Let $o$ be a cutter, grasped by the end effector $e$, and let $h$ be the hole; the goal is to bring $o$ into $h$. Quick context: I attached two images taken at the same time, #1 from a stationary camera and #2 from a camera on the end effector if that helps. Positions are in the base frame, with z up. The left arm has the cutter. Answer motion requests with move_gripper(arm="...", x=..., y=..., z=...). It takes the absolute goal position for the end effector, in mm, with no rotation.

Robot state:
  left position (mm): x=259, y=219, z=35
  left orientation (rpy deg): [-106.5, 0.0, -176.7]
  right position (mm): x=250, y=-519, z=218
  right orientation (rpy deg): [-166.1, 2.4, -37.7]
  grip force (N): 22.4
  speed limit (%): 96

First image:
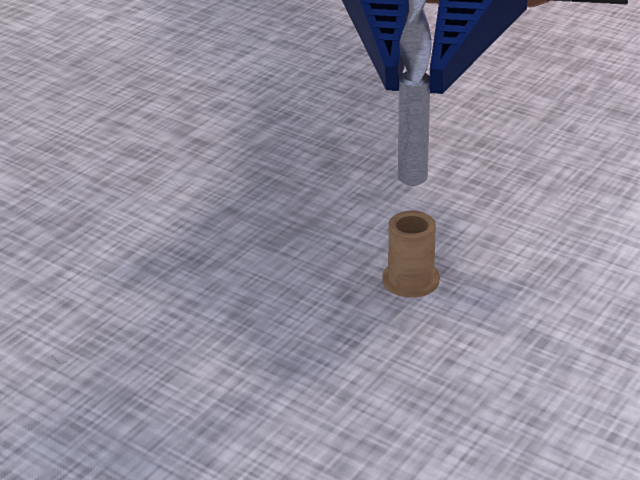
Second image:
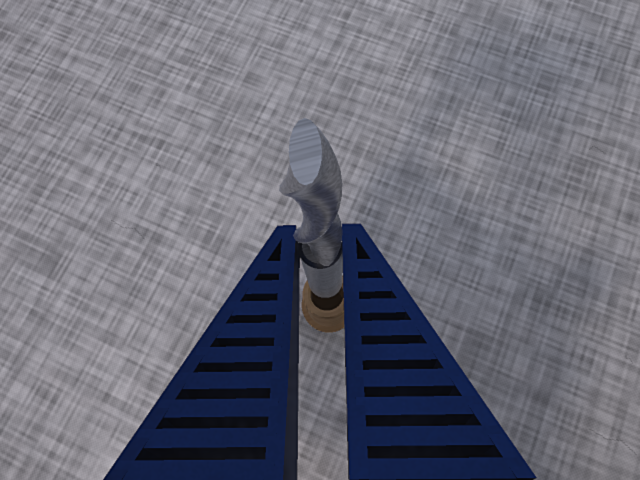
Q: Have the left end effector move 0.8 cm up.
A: move_gripper(arm="left", x=259, y=219, z=43)
